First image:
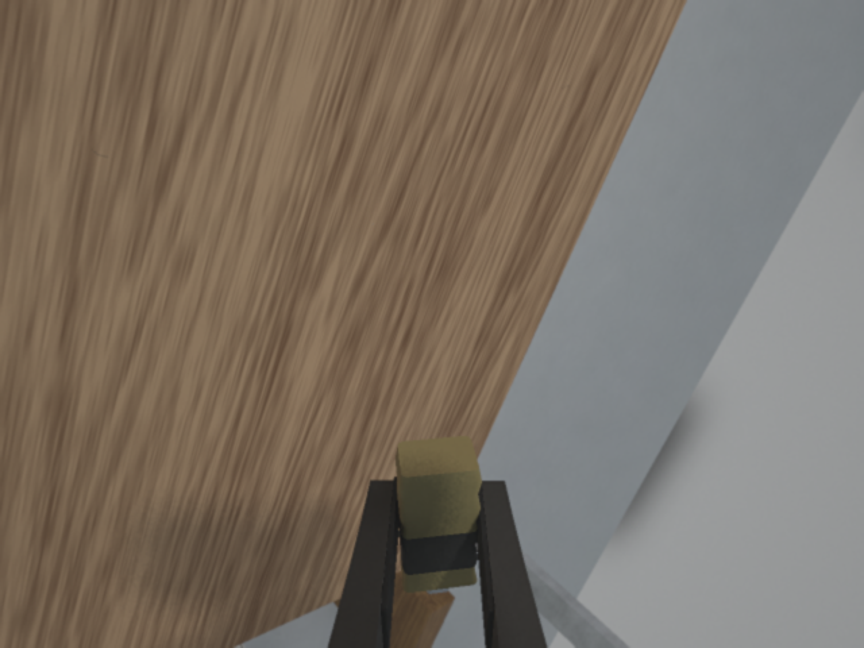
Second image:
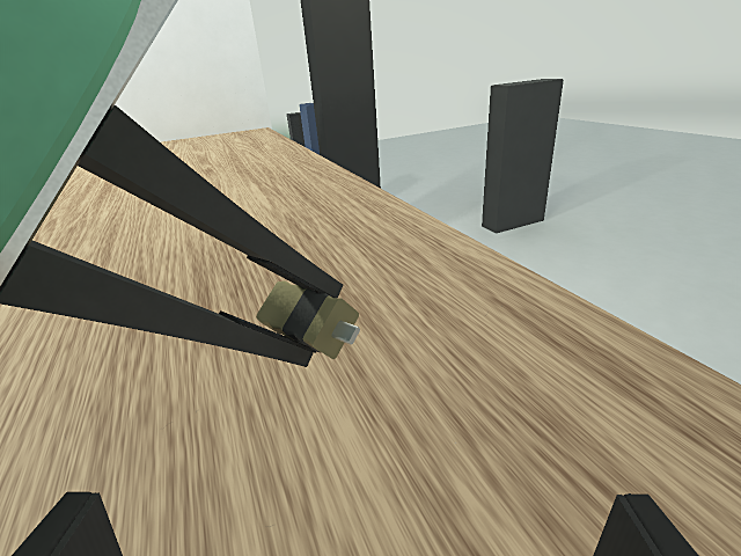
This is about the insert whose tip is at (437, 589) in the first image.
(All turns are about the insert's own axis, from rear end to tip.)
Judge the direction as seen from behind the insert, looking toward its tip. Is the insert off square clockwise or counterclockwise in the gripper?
Counterclockwise
